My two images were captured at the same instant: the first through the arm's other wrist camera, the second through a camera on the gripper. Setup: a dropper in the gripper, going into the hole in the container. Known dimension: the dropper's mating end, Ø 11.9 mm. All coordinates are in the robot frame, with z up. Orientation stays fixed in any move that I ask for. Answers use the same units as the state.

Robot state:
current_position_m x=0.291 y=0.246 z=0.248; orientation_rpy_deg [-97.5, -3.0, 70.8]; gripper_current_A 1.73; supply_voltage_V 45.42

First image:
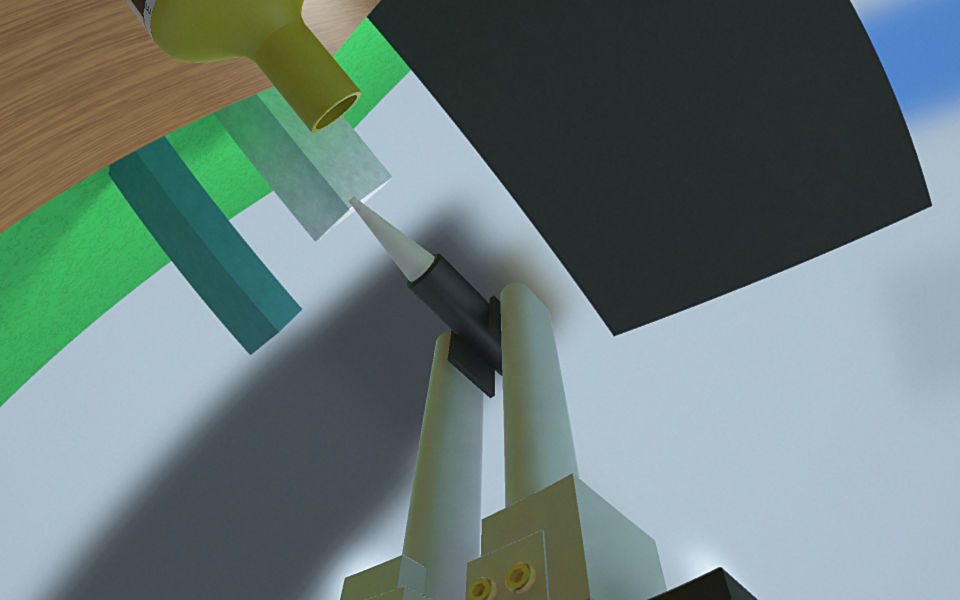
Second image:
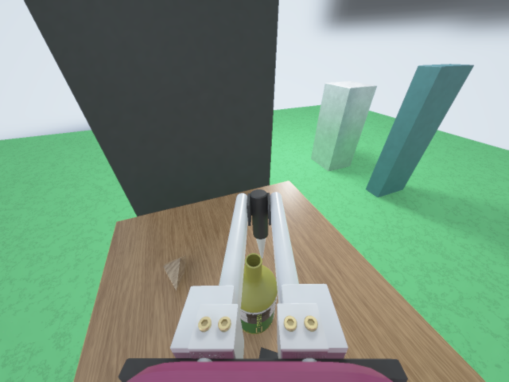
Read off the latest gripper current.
1.73 A
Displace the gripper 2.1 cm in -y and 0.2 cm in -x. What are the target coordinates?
x=0.289 y=0.225 z=0.248
